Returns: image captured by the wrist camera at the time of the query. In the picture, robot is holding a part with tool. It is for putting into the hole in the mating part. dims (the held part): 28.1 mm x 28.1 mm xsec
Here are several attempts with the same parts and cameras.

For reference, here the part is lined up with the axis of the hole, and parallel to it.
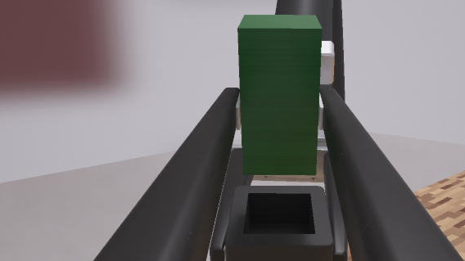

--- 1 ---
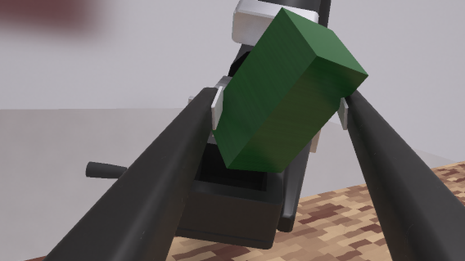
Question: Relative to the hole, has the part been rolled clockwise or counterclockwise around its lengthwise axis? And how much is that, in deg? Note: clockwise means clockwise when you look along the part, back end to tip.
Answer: counterclockwise, 32 deg
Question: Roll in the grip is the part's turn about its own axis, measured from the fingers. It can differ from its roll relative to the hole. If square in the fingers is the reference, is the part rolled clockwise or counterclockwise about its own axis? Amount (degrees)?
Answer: counterclockwise, 28 deg
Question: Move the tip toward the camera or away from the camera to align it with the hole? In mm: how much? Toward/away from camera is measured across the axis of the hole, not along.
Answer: toward, 2.2 mm
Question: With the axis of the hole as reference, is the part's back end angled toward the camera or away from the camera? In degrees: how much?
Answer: toward, 7 deg
